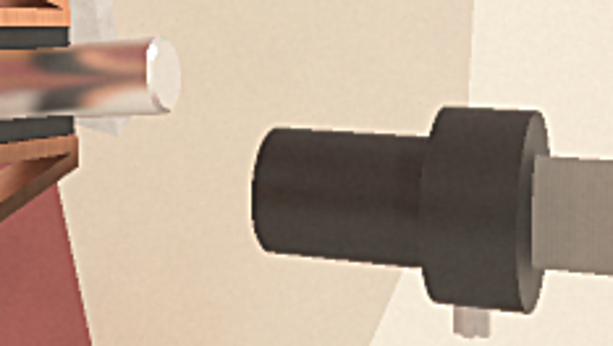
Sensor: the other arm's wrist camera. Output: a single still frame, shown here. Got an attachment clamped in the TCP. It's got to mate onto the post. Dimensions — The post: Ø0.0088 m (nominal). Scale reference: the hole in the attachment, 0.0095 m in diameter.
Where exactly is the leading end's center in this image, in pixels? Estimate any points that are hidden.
(272, 189)

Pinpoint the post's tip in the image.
(167, 74)

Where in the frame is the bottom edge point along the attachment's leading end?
(269, 252)

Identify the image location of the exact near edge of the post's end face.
(153, 73)

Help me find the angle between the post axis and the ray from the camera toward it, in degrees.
66.7

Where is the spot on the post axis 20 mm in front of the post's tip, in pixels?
(342, 64)

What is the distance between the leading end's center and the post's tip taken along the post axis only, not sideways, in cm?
0.32

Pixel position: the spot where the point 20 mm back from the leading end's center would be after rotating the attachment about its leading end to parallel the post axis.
(432, 186)

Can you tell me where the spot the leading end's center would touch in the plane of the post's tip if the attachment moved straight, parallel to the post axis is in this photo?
(248, 189)

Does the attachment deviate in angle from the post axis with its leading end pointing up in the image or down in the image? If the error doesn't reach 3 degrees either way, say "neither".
Up

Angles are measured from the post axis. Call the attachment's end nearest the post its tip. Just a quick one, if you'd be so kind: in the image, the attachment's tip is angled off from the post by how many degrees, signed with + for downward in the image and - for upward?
-5.6°

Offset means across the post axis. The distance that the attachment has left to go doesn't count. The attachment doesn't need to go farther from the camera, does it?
No, it doesn't.

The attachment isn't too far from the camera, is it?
Yes, it is.

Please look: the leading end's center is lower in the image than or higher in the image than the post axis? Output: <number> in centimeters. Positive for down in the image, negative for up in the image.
1.39

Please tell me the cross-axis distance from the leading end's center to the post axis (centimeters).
2.79
